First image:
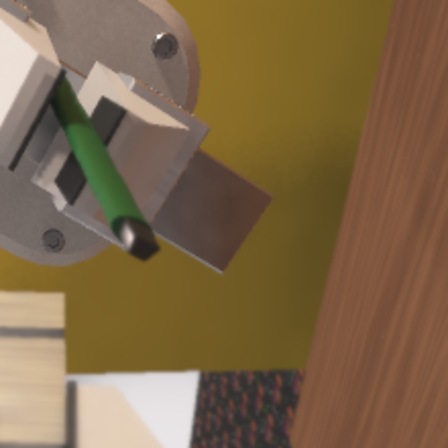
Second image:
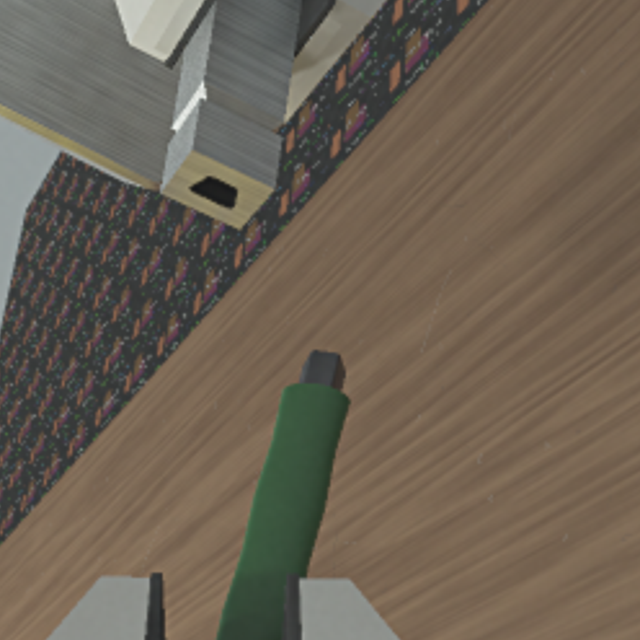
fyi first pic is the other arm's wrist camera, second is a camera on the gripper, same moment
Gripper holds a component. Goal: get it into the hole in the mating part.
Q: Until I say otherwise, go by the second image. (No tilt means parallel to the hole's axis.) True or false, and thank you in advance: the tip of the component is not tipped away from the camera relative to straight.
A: False
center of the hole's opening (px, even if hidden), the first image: (25, 315)
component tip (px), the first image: (142, 250)
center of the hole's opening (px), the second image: (216, 191)
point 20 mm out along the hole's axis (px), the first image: (28, 212)
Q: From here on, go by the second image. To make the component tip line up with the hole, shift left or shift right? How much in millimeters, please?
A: left, 12.4 mm
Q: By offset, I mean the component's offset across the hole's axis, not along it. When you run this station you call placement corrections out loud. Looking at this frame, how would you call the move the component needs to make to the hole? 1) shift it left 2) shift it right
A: 1
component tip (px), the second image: (325, 360)
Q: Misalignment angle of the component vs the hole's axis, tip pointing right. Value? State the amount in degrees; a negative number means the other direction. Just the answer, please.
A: 6
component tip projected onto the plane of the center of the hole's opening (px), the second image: (338, 254)
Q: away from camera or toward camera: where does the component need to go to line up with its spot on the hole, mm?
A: toward camera, 6.6 mm
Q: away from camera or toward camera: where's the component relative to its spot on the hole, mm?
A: away from camera, 6.6 mm
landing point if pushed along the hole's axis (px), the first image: (148, 315)
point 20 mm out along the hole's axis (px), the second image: (186, 381)
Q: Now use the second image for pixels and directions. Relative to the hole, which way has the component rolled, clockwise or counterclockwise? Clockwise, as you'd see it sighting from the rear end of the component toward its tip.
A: counterclockwise
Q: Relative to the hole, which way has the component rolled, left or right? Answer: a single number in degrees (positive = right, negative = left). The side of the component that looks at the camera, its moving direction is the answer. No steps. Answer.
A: -31
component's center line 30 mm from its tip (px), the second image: (259, 621)
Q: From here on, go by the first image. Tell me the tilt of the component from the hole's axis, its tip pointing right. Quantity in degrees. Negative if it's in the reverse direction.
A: 11
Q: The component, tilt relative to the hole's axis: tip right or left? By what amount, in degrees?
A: right, 11 degrees
